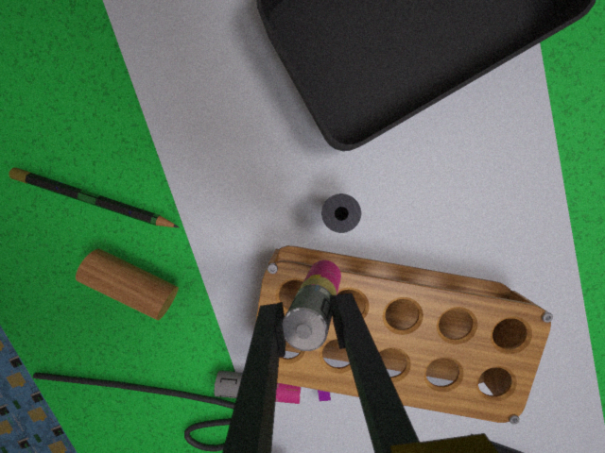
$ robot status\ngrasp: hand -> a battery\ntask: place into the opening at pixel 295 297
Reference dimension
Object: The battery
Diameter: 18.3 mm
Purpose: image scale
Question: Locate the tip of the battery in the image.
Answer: (325,275)
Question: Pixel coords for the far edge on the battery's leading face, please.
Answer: (324,290)
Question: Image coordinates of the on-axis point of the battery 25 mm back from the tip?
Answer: (318,291)
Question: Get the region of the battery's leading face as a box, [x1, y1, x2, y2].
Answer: [309, 259, 341, 290]
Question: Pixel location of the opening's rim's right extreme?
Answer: (312,298)
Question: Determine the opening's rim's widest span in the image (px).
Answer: 34 px
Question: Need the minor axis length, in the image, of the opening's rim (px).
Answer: 32 px
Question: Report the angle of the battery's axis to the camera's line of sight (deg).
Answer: 20 degrees
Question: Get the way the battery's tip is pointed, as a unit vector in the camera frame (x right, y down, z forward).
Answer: [0.19, -0.19, 0.96]
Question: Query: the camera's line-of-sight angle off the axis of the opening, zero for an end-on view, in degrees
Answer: 22 degrees
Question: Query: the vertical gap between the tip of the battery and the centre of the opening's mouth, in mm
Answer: 14.2 mm
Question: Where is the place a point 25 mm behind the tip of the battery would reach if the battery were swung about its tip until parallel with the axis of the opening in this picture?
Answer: (326,291)
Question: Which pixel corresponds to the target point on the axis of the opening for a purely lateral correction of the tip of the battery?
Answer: (293,306)
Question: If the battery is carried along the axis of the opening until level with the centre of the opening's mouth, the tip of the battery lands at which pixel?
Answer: (324,267)
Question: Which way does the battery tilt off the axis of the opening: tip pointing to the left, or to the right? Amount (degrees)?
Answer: right, 8 degrees
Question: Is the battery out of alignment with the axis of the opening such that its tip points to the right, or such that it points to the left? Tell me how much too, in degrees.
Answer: right, 8 degrees
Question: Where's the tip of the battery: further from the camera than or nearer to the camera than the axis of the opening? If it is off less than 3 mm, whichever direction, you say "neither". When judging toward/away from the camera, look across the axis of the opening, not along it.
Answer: nearer
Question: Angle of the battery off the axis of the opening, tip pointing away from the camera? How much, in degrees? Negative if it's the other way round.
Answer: -1
